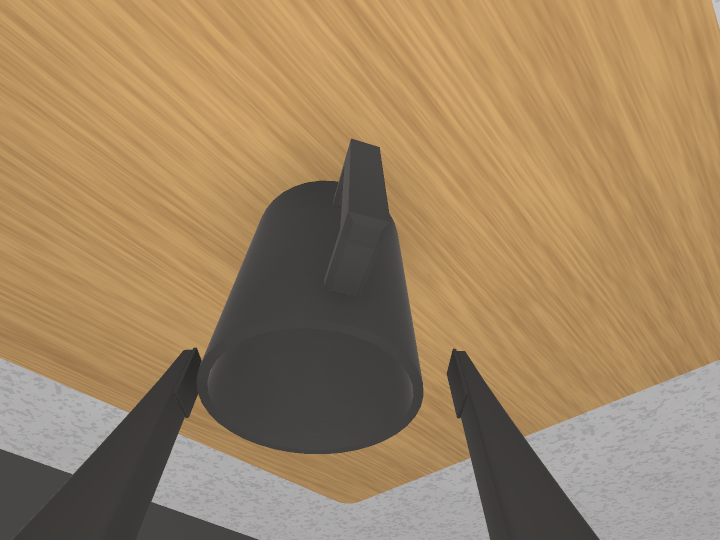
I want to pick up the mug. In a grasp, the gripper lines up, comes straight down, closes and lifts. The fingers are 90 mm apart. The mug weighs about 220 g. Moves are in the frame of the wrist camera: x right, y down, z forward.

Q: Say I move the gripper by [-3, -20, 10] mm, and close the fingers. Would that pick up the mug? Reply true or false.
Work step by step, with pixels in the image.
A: Open fingertips: [205, 303] and [435, 304]
Their height above the table: 61 mm
Way in: clear.
The fingers overlap it by 33 mm from their tips.
Width at the pads: 74 mm
Once gripped, the pads press on it about 10° from head-on.
Weight: about 220 g
Center of mass: [326, 285], 8 mm horizontally from the middle of where it's gripped
The pads can hold that.
Answer: true

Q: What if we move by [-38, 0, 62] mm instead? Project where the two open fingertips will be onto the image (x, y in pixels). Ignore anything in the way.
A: [180, 331] and [350, 332]

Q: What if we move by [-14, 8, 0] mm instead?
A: [164, 383] and [412, 384]
